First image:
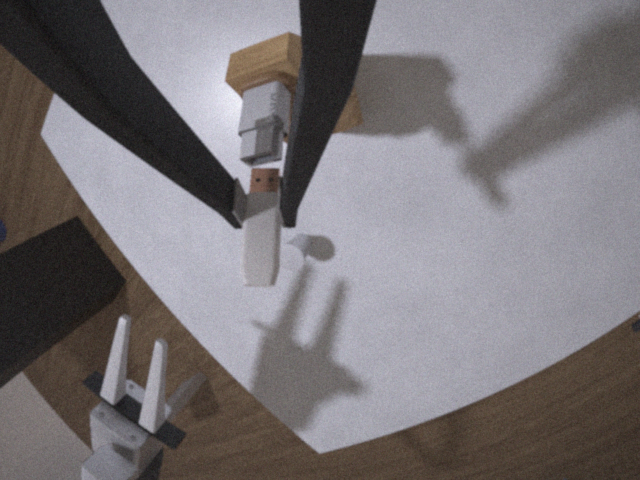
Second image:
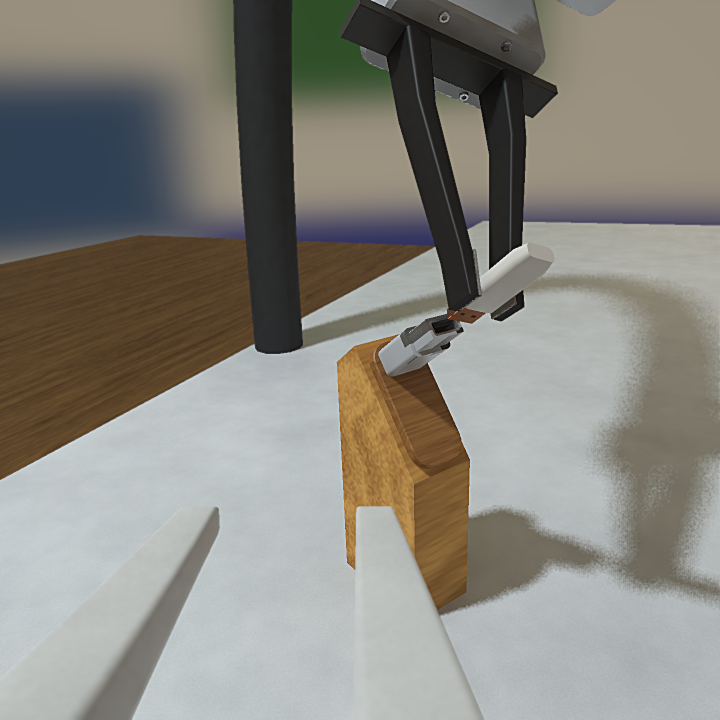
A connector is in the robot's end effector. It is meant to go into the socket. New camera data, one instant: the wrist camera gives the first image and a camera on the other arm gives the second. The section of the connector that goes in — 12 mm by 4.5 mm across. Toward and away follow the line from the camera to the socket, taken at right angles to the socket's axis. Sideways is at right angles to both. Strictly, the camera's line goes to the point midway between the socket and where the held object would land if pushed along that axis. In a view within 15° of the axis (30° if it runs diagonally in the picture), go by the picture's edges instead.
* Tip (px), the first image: (266, 170)
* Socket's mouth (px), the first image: (260, 159)
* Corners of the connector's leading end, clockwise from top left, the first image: (251, 167), (279, 167), (280, 172), (253, 172)
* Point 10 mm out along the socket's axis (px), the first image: (258, 179)
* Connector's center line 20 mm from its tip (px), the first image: (262, 214)
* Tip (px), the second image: (459, 316)
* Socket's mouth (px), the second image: (444, 325)
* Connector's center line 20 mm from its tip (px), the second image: (489, 293)
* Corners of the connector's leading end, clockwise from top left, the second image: (446, 309), (470, 314), (472, 324), (447, 319)
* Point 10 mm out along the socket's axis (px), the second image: (458, 314)
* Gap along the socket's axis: 6 mm
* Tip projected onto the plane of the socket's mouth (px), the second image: (450, 323)
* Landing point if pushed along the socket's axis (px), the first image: (267, 157)
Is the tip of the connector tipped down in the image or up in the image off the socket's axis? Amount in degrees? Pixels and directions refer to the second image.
1 degree down
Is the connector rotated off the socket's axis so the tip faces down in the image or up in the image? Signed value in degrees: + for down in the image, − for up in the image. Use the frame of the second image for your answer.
1
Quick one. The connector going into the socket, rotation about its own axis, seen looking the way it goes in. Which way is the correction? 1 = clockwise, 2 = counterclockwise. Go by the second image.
2
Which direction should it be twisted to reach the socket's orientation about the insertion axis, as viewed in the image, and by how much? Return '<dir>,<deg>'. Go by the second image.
counterclockwise,23
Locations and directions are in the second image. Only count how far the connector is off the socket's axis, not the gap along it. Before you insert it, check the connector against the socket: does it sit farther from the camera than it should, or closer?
Farther
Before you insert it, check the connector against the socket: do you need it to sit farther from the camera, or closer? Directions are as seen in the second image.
Closer
